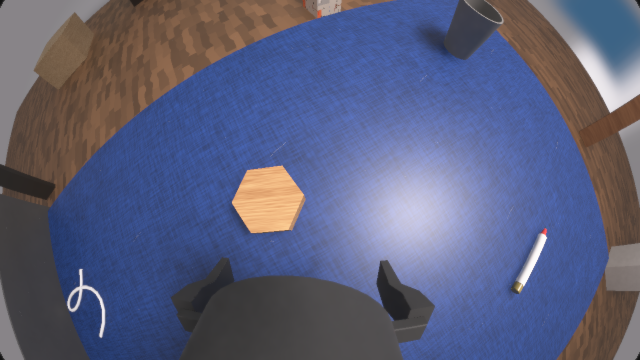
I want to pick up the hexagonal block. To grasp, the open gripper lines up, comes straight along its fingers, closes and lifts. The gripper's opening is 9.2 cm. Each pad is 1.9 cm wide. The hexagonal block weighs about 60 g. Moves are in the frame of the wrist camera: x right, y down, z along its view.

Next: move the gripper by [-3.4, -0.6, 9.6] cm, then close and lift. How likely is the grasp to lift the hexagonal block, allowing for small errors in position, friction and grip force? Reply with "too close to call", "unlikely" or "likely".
too close to call

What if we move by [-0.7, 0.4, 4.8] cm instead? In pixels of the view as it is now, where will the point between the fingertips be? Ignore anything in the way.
[298, 255]

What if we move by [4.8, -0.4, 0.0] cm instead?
[381, 266]

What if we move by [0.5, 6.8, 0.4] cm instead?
[312, 350]

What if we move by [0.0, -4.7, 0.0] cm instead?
[302, 198]
